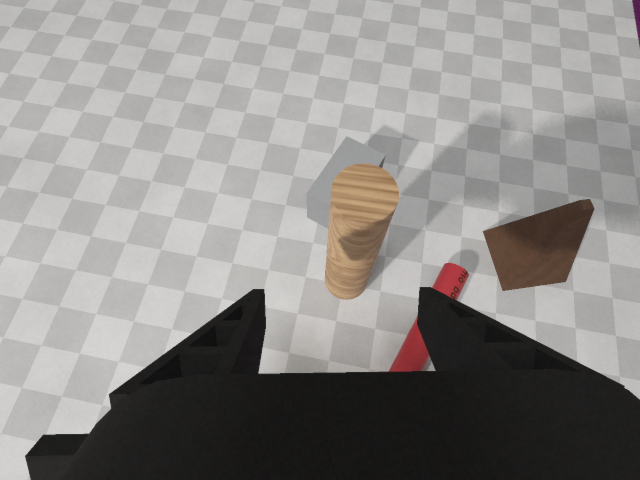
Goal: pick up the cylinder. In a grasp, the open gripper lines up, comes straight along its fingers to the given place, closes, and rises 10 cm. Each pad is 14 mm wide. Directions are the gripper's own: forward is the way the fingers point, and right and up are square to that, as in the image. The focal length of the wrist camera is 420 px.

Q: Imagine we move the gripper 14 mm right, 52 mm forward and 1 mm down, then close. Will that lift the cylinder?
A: No

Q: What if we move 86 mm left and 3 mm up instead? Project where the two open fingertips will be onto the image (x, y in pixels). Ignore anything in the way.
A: [5, 302] and [162, 300]

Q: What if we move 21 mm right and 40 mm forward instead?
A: [324, 267] and [444, 266]

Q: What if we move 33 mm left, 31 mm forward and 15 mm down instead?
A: [195, 309] and [320, 308]

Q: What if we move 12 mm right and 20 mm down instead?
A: [300, 360] and [447, 358]
